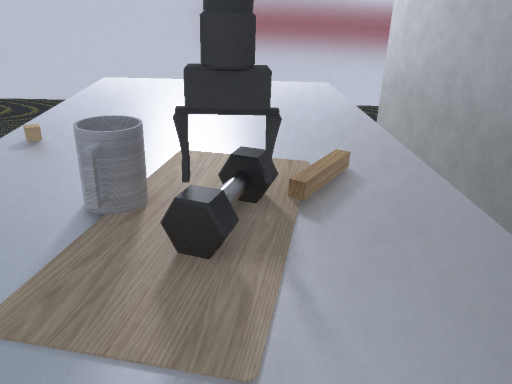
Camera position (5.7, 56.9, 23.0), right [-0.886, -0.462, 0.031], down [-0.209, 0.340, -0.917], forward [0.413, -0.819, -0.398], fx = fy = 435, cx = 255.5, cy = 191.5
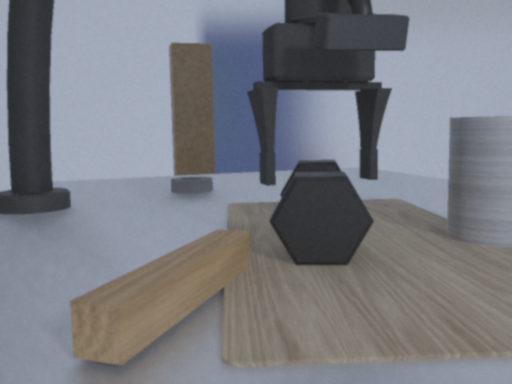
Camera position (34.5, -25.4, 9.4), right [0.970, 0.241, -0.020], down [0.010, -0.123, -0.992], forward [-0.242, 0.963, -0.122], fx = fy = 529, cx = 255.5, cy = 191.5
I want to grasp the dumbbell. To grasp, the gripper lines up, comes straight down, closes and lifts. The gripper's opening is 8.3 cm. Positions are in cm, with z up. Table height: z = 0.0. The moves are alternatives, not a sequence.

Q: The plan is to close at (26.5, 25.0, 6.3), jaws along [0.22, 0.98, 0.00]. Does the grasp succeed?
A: No.

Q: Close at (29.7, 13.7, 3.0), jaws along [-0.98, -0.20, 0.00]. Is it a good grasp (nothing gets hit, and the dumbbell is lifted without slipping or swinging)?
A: No.
